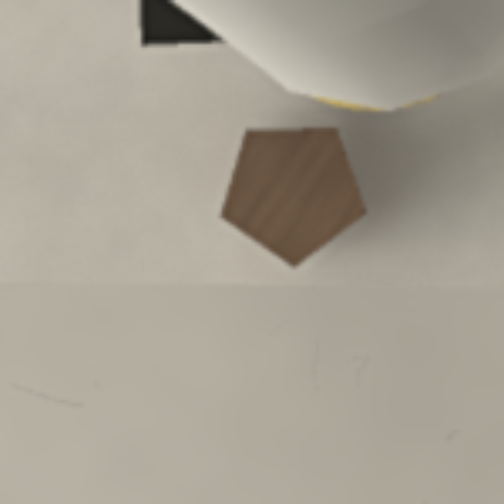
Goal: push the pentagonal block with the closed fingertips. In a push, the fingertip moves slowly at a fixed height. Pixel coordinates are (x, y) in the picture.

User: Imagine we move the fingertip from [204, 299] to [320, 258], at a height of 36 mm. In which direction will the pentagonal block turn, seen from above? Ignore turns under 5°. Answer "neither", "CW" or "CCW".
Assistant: CCW
